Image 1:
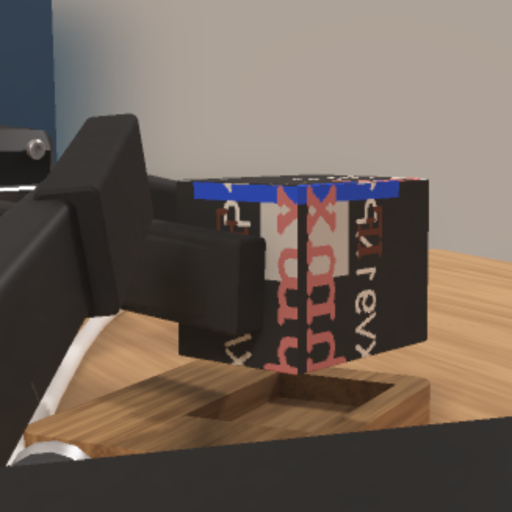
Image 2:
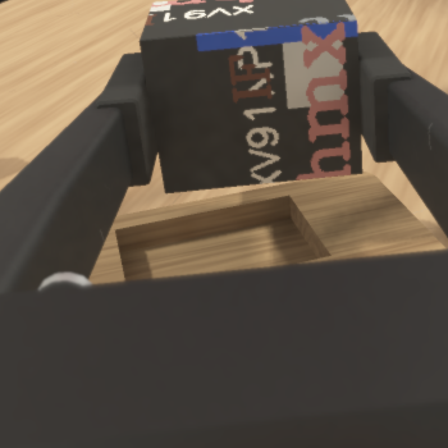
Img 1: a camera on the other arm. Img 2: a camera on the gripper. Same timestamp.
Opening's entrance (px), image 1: [295, 398]
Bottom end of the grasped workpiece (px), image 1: [307, 348]
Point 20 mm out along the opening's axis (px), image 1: [296, 306]
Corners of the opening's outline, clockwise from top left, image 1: [182, 415], [279, 371], [396, 384], [316, 433]
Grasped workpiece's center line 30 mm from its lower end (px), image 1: [307, 195]
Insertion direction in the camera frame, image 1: [-0.01, 0.99, 0.16]
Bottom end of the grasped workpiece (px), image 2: [261, 154]
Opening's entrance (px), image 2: [217, 242]
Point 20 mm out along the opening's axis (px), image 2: [208, 159]
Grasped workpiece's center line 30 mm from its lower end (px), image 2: [248, 24]
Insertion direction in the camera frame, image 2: [0.06, 0.90, 0.44]
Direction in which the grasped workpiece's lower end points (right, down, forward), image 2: [0.08, 0.89, 0.45]
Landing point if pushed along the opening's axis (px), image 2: [266, 211]
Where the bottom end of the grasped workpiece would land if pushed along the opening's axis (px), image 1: [307, 420]
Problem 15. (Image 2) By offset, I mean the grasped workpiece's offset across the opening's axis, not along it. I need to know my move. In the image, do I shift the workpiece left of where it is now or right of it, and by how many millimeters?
Left of it, 12 mm
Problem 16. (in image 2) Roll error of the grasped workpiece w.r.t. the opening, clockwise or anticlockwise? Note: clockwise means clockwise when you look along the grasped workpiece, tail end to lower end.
Clockwise
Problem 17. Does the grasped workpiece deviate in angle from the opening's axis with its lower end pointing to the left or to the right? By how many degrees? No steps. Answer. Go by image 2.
Right, 1 degree
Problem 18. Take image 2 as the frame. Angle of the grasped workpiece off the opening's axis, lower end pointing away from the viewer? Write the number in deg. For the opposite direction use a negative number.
+1
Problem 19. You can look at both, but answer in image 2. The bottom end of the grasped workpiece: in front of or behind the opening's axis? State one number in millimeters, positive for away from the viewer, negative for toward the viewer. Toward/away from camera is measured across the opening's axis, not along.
+12
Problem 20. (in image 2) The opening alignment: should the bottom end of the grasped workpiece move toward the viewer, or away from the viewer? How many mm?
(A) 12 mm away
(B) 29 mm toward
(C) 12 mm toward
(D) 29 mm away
C
